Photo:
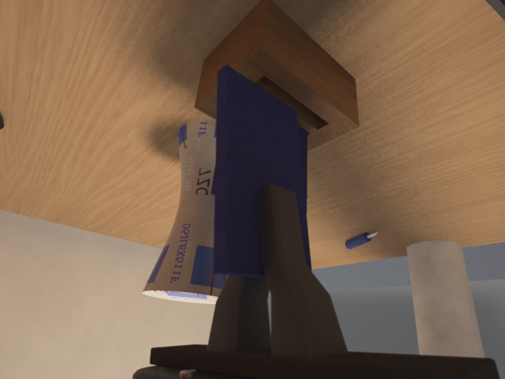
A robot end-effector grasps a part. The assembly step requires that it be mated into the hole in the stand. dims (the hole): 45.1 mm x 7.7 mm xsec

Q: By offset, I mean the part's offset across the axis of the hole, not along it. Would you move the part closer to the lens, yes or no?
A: No

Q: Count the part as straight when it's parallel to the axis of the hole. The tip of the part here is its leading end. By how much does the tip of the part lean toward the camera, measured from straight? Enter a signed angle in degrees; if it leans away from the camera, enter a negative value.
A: 3°

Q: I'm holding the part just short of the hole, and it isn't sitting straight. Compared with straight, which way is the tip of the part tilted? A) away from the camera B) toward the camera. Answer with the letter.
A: B

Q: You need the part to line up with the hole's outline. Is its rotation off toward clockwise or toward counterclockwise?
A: It's off toward clockwise.

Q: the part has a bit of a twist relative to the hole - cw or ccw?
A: cw

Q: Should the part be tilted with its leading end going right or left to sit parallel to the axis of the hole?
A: Right

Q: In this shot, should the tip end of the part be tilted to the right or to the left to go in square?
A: It should be tilted to the right.
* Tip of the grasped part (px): (260, 93)
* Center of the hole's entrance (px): (293, 105)
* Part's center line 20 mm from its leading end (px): (262, 133)
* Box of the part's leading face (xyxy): [217, 63, 296, 116]
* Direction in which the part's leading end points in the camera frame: [-0.03, -0.92, 0.39]
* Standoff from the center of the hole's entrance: 6.1 mm
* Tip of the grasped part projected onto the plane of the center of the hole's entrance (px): (261, 82)
